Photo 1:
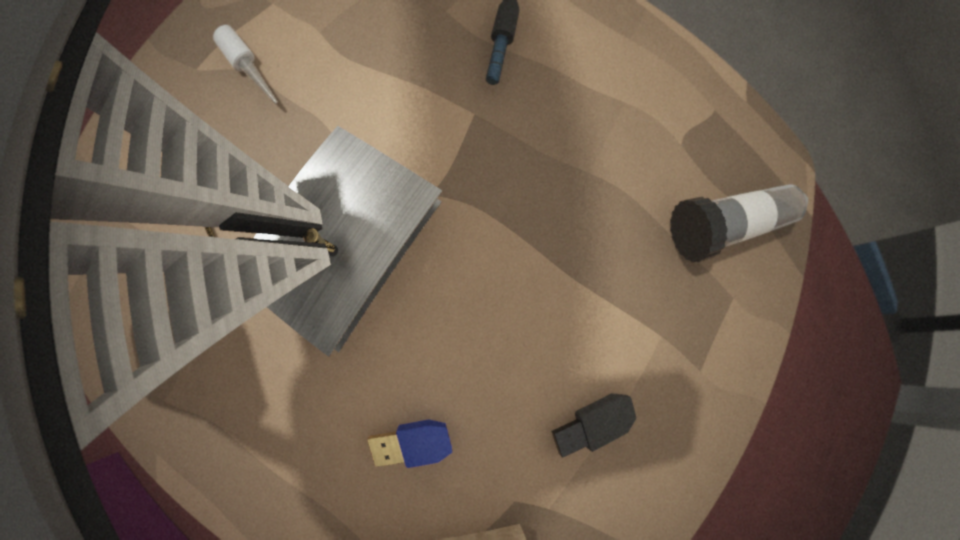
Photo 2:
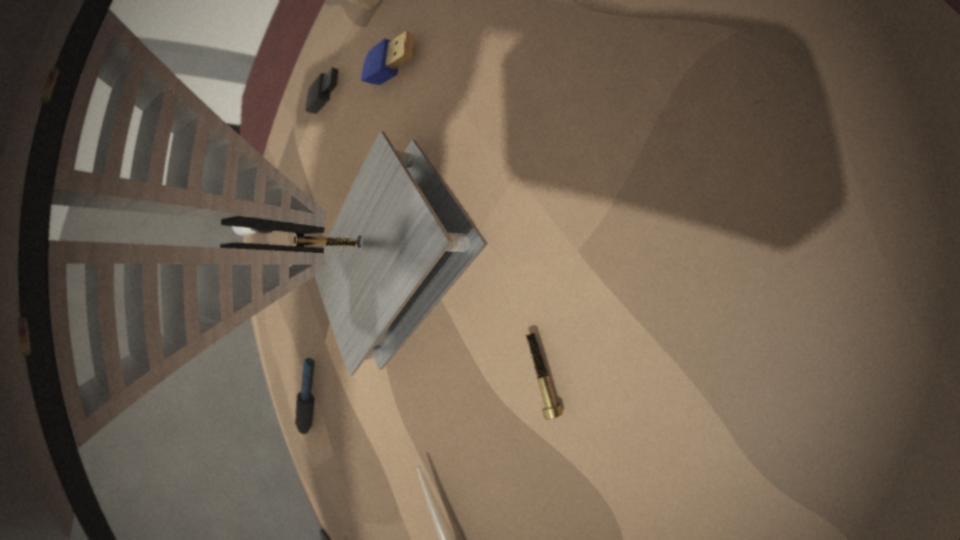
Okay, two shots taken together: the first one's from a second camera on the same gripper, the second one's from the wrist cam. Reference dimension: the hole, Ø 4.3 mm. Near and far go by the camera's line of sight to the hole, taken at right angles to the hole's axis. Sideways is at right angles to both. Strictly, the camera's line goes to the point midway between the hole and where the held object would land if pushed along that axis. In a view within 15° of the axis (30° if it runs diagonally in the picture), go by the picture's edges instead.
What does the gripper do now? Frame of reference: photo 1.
It's lined up and straight, so guide it straight in.
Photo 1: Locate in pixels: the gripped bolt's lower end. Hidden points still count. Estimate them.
(330, 248)
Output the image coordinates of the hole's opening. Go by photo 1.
(332, 250)
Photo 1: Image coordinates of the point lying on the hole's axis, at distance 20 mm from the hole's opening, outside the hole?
(313, 239)
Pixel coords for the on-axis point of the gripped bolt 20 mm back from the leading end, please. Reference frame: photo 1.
(311, 236)
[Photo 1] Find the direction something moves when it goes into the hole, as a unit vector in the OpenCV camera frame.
[-0.09, 0.12, 0.99]
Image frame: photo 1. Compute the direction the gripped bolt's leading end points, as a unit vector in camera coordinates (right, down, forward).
[-0.09, 0.12, 0.99]
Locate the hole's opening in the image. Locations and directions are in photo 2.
(359, 241)
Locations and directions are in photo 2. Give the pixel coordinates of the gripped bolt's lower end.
(354, 242)
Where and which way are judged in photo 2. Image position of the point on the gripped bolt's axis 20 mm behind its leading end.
(297, 240)
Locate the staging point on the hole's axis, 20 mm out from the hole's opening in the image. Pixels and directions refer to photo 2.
(303, 239)
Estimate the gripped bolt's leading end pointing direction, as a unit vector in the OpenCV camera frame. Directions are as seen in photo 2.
[0.69, 0.00, 0.73]
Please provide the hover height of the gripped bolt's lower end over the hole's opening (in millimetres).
2 mm
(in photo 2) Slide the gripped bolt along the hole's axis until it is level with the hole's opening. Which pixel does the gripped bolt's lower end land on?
(359, 242)
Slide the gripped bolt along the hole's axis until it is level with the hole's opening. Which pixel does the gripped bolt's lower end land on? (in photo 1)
(332, 249)
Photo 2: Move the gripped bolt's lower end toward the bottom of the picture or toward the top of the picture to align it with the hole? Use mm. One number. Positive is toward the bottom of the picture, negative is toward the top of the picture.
0
